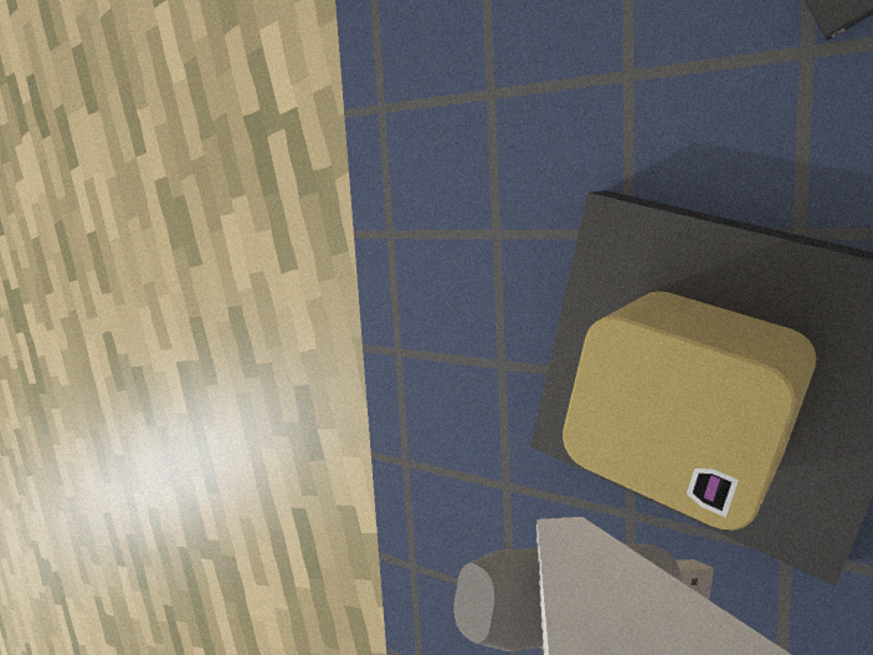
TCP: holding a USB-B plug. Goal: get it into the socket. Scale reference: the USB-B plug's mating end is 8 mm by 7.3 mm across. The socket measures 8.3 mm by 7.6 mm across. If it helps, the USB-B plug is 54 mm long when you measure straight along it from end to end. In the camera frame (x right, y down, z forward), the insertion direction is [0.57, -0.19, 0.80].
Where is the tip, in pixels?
(694, 581)

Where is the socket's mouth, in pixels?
(711, 489)

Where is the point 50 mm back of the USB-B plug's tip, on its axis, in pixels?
(493, 600)

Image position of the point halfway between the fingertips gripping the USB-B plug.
(561, 588)

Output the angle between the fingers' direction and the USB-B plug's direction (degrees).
59.5°

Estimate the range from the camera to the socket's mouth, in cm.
18.7 cm

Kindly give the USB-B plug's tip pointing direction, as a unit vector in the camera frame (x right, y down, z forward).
[0.82, 0.16, 0.55]

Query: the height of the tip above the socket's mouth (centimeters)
4.02 cm

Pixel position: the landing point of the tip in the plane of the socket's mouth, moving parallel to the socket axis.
(739, 496)

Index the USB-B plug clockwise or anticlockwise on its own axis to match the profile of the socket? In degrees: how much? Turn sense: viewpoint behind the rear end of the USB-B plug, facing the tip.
Clockwise, 14.3°

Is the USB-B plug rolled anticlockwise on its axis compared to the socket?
Yes

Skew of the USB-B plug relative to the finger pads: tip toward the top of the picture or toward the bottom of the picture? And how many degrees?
Down, 18.7°

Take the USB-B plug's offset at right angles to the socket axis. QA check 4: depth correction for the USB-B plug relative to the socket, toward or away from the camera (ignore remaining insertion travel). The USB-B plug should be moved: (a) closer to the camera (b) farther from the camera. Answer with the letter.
b

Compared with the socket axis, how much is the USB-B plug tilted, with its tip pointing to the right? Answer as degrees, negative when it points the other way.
27.4

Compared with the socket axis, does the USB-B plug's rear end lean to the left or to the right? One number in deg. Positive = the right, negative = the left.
-27.4

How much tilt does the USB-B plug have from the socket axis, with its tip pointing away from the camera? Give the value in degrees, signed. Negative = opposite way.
8.9

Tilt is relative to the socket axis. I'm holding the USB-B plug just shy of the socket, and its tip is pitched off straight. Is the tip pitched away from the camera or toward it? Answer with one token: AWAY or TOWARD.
AWAY

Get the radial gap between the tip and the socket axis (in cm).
0.63 cm
